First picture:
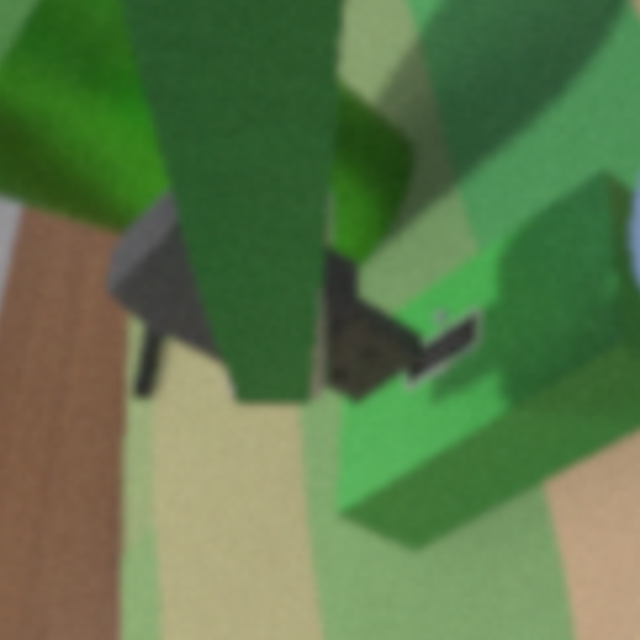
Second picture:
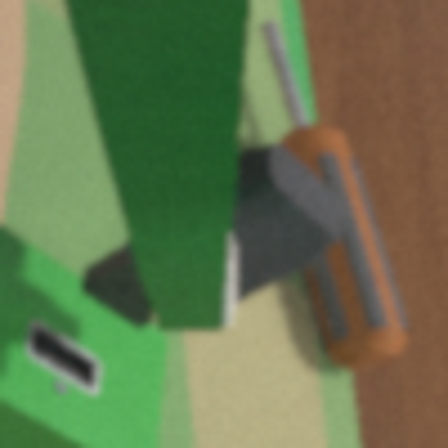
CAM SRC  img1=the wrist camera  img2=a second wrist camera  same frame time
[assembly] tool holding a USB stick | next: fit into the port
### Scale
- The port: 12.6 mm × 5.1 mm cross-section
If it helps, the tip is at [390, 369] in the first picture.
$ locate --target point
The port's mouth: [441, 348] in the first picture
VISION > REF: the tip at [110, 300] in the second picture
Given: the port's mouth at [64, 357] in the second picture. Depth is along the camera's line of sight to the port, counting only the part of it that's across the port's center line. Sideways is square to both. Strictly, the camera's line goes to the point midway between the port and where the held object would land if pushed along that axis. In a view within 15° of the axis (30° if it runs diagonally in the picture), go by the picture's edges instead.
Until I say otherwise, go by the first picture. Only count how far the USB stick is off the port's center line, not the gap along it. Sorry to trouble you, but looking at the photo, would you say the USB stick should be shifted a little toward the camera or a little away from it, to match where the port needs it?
away
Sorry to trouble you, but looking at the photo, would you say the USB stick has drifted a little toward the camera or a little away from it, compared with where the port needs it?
toward
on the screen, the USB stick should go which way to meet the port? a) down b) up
b
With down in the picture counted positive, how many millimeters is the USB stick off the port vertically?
5.5 mm
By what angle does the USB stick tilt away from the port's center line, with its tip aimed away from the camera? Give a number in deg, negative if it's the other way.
0
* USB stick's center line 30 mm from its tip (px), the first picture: [187, 259]
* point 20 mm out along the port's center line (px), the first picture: [319, 277]
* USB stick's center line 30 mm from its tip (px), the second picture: [271, 209]
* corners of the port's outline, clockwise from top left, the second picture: [34, 323], [97, 363], [93, 391], [29, 352]
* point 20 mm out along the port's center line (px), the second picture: [163, 301]
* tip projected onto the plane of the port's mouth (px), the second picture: [74, 321]
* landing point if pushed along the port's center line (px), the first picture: [437, 396]
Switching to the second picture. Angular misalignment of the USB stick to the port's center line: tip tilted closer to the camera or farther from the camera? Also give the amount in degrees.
0 degrees
